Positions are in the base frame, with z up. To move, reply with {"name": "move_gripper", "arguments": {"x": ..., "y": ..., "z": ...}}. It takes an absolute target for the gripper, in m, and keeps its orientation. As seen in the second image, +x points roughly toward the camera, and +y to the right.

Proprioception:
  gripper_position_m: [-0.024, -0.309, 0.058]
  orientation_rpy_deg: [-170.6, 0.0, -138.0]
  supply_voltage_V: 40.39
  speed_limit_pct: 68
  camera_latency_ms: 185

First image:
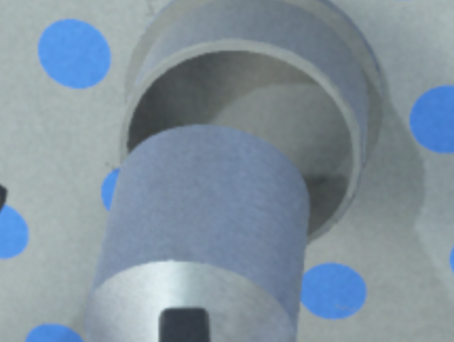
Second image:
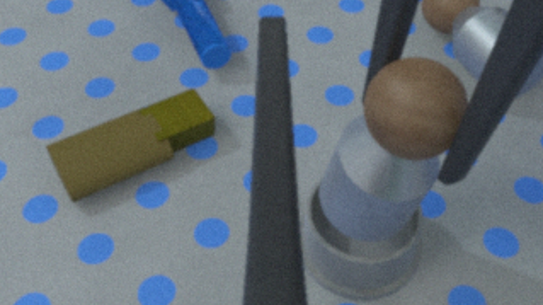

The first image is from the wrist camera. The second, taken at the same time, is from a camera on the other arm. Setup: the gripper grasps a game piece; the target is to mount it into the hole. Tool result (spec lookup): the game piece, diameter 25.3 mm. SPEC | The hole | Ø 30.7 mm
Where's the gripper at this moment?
[-0.024, -0.309, 0.058]
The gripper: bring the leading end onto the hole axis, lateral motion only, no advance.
{"name": "move_gripper", "arguments": {"x": -0.027, "y": -0.308, "z": 0.058}}
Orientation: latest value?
[-170.6, 0.0, -138.0]
